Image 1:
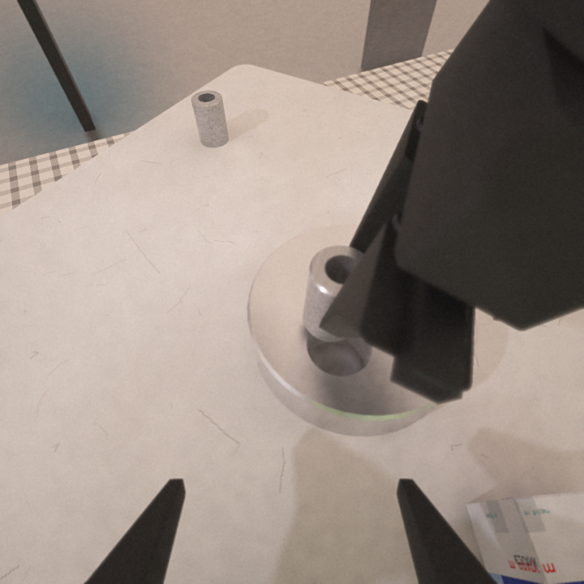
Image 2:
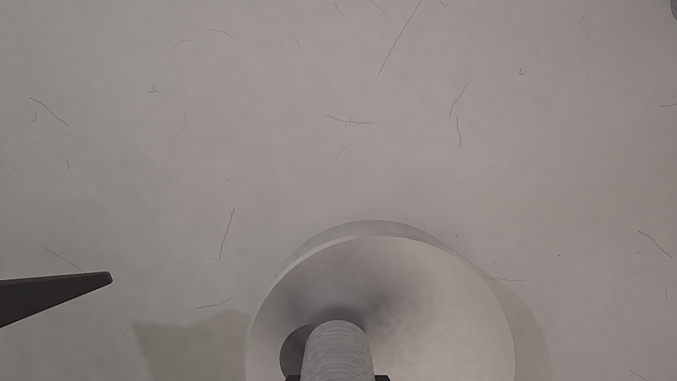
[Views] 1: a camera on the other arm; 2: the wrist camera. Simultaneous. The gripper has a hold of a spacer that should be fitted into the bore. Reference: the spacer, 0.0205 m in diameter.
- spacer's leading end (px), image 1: (329, 317)
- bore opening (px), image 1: (339, 344)
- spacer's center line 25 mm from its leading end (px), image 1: (340, 277)
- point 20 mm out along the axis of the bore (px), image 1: (346, 317)
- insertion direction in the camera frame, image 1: [0.00, 0.57, 0.82]
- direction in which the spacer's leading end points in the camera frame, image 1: [-0.05, 0.55, 0.83]
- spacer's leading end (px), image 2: (337, 350)
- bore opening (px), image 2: (316, 359)
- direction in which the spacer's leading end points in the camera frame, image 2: [0.00, -0.12, 0.99]
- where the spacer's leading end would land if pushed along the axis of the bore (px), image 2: (337, 341)
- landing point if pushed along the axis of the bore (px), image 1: (328, 324)
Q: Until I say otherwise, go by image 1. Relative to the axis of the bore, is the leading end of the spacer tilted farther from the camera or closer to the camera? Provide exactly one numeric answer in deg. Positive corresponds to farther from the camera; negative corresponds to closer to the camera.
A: 0
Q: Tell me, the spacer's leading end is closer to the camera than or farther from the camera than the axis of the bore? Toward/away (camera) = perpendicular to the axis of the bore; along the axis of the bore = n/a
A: farther
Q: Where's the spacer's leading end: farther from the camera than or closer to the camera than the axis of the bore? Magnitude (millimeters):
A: farther, 8 mm
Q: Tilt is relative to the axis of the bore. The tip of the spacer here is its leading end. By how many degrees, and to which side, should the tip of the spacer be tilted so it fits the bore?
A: 3° to the right
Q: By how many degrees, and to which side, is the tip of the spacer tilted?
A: 3° to the left
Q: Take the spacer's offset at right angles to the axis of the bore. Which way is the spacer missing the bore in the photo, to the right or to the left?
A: It's missing it to the left.
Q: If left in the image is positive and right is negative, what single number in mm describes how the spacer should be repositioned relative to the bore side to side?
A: -6 mm
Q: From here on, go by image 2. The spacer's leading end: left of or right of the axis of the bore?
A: right
